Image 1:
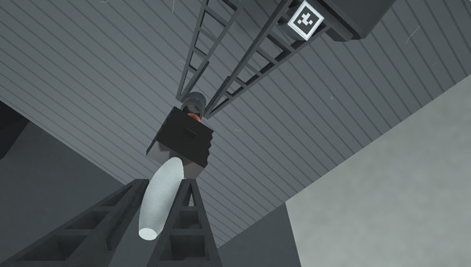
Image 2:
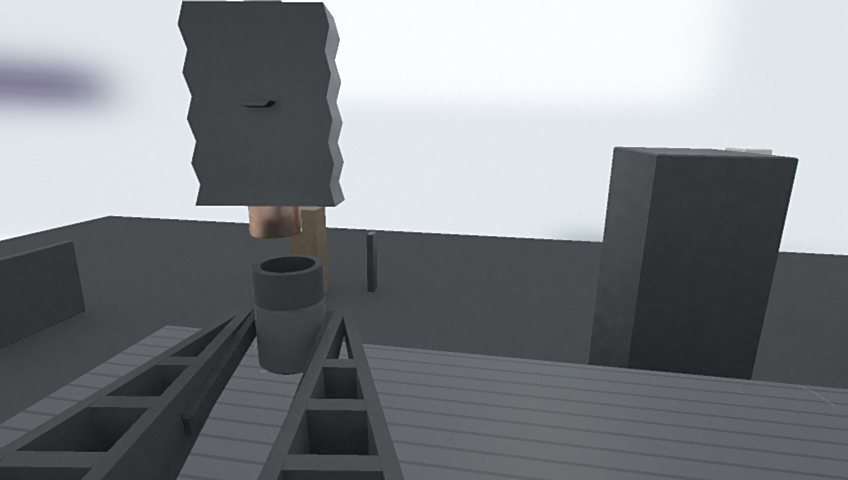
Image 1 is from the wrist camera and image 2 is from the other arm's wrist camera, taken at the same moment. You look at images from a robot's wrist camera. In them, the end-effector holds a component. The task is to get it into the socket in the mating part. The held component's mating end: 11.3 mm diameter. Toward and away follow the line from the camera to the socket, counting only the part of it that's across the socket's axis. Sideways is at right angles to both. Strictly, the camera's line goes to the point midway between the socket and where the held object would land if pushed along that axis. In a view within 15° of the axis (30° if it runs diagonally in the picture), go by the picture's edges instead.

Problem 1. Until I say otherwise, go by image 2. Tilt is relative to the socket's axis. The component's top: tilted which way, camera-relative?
Away from the camera.
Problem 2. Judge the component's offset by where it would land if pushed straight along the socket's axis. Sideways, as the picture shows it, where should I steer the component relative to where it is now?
Further right
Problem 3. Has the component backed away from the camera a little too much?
Yes
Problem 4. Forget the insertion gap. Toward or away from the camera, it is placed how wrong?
Too far away from the camera
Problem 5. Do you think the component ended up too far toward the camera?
No
